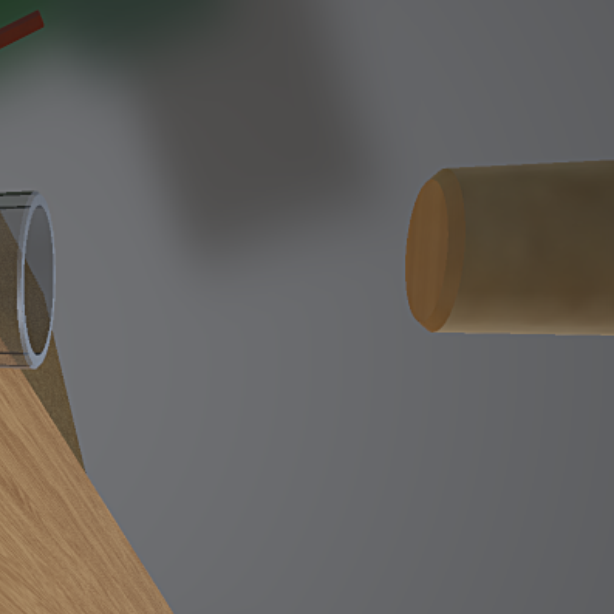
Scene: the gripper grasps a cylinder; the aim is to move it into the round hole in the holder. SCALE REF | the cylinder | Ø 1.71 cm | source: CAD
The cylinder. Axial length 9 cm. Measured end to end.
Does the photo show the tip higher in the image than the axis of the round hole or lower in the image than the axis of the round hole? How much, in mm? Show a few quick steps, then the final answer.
Tip at [424, 251], round hole at [40, 281]
Gap along the axis ≈ 40.1 mm
Pushed straight in, it lands at [47, 257]
Its miss has a component of 23.3 px toward the top of the picture
Scale that way ≈ 8.21 px/mm
Offset = 23.3 / 8.21 = 2.8 mm
=> higher, 2.8 mm
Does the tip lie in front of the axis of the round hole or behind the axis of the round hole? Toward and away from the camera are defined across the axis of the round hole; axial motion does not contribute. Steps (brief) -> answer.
Tip at [424, 251], round hole at [40, 281]
Gap along the axis ≈ 40.1 mm
Pushed straight in, it lands at [47, 257]
Its miss has a component of 7.3 px away from the viewer
Scale that way ≈ 1.58 px/mm
Offset = 7.3 / 1.58 = 4.6 mm
=> behind
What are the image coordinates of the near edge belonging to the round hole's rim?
[23, 282]
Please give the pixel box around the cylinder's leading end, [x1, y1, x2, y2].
[405, 179, 448, 321]
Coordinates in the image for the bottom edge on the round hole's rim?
[39, 354]
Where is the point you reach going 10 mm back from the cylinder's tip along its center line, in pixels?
[541, 249]
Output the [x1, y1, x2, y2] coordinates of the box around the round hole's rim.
[23, 205, 53, 355]
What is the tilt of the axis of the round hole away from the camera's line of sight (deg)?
79°
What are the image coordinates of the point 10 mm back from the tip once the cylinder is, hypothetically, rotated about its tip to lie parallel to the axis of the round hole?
[541, 249]
